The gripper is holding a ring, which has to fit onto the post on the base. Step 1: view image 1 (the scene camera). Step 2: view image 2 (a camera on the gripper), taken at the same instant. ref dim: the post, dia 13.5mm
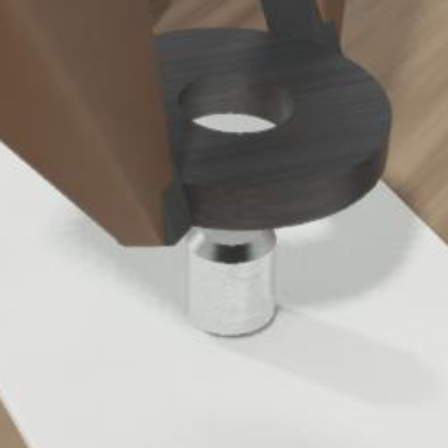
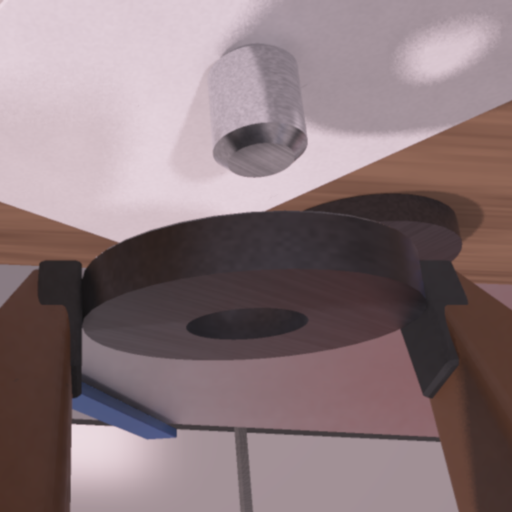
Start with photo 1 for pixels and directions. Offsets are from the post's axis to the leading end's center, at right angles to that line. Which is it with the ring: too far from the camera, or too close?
Too close to the camera, 4 mm.
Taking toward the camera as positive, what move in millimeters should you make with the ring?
-4 mm
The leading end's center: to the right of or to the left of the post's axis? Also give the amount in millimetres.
0 mm
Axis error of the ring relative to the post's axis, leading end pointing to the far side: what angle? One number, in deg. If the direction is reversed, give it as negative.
1
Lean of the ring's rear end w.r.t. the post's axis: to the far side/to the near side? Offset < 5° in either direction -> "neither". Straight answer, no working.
neither
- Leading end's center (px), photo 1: (233, 143)
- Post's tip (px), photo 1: (231, 226)
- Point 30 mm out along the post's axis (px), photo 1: (233, 50)
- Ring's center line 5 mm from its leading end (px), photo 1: (235, 113)
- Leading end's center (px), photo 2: (242, 277)
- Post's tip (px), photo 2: (260, 161)
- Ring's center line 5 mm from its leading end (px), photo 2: (245, 312)
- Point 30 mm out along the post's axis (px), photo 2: (281, 364)
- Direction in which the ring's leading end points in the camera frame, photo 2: [-0.01, -0.94, 0.33]
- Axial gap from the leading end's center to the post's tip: 17 mm
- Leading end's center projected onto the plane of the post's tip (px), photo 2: (232, 168)
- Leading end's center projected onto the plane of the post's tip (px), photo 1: (232, 242)
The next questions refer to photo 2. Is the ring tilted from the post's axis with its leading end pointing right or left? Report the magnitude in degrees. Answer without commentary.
0°
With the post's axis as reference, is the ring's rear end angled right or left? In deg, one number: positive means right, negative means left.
0
